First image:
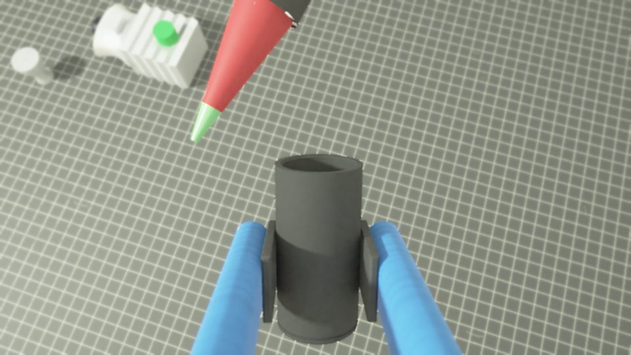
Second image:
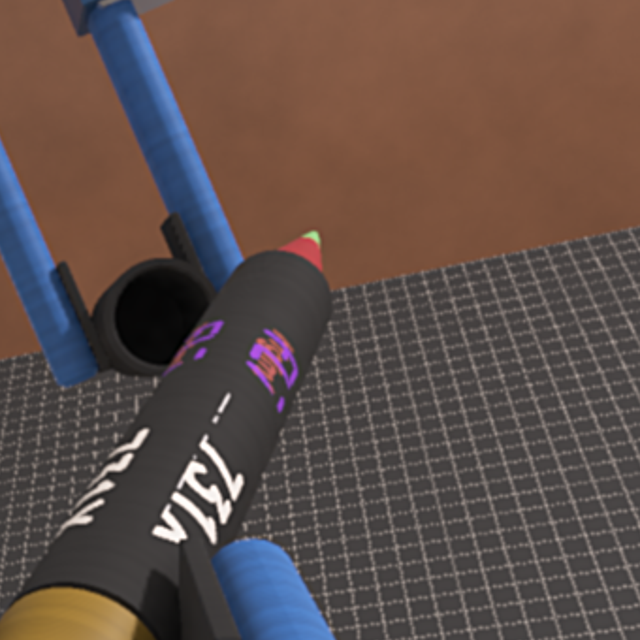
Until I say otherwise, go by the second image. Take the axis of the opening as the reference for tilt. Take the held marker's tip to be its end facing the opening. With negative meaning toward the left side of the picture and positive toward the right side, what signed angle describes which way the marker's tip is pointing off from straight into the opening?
+20.5°
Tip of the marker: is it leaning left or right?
Right.
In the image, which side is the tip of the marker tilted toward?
Right
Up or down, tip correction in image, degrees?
Down 22.5°
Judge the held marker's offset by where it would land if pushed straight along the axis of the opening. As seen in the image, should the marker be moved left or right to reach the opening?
Left
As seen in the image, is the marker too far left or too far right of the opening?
Too far right
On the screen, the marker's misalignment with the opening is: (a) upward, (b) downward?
(a) upward
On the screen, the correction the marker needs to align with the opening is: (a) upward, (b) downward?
(b) downward
